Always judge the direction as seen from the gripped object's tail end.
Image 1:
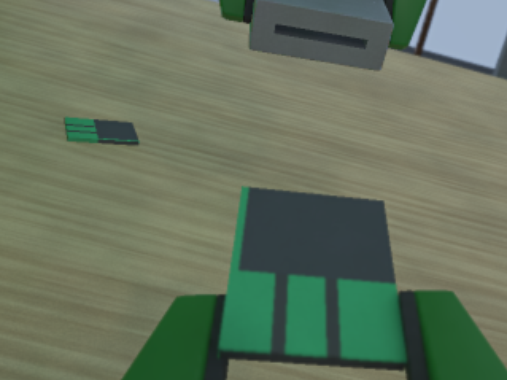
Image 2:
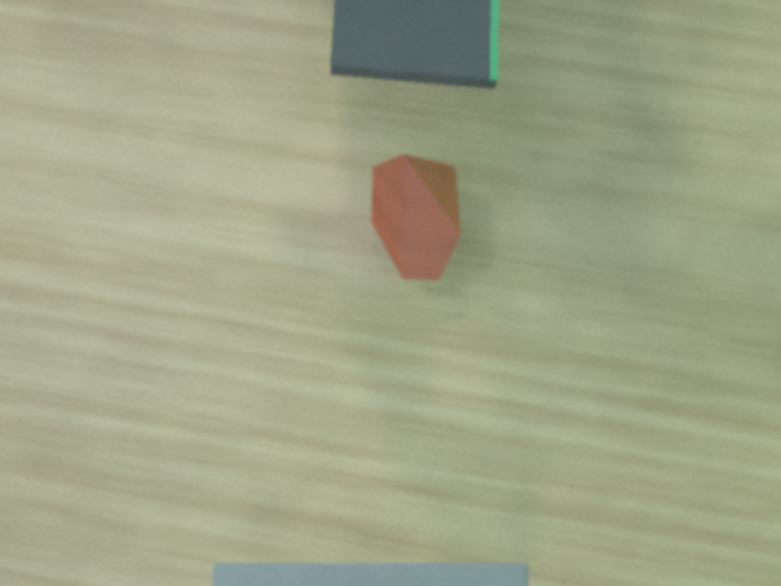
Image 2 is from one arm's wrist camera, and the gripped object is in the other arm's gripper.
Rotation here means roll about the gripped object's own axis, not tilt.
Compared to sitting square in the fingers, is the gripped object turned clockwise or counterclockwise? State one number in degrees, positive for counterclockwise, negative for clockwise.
-8
